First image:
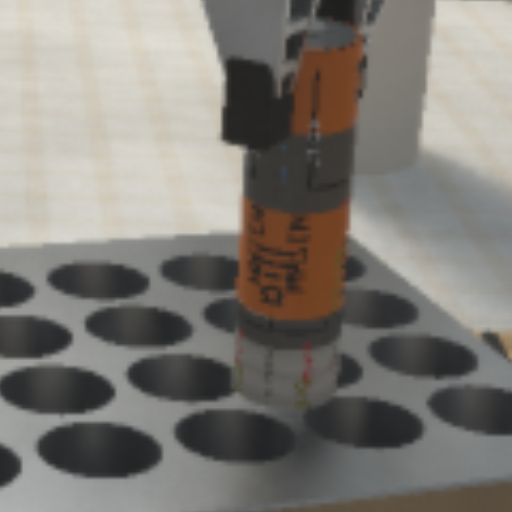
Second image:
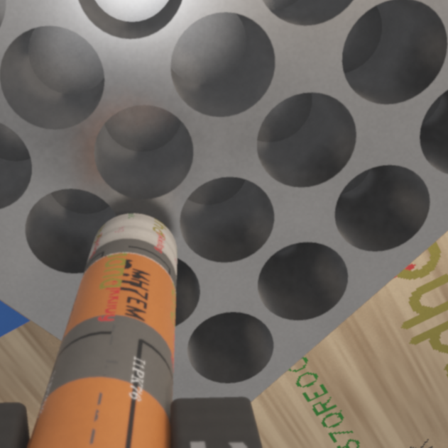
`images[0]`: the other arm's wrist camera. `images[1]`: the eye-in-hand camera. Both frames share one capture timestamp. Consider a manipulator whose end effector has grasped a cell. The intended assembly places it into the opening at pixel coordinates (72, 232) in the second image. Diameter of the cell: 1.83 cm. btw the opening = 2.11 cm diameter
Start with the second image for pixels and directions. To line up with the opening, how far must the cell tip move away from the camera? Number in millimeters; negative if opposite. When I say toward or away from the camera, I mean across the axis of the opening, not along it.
-0.4
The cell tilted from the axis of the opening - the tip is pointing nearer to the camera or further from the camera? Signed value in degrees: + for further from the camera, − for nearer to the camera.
-1
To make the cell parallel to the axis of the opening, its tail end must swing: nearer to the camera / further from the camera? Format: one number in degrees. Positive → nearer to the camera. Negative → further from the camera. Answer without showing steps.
1
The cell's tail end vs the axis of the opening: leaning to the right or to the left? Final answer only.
Left
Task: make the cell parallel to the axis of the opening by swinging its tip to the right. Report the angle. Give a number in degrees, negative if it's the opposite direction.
-5
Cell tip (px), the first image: (284, 386)
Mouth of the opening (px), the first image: (235, 435)
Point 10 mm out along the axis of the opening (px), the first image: (239, 381)
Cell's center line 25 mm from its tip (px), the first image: (292, 256)
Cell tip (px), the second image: (135, 250)
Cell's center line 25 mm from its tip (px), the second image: (123, 319)
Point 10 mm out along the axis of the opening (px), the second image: (67, 254)
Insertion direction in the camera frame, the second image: [-0.02, -0.36, 0.93]
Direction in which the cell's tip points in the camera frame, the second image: [0.06, -0.36, 0.93]
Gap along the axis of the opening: 4.7 mm
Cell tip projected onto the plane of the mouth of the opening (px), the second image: (135, 240)
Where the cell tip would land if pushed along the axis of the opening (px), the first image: (282, 410)
